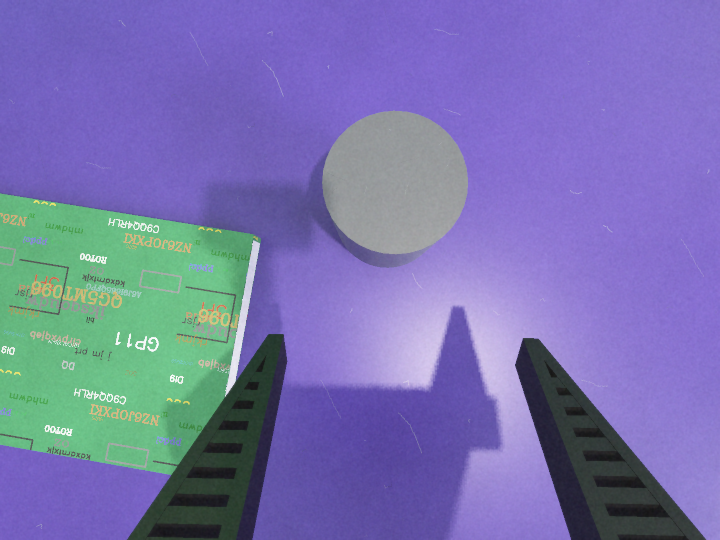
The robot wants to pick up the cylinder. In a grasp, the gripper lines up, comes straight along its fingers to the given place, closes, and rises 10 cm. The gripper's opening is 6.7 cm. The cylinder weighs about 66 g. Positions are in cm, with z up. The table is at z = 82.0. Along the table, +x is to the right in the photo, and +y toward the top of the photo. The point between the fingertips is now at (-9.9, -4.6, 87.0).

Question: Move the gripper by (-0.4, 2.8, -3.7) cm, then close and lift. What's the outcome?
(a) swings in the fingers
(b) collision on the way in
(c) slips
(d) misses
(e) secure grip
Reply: c

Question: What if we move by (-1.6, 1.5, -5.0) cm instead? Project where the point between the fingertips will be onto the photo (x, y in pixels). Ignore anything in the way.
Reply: (353, 299)

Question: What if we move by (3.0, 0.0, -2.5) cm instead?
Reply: (482, 342)
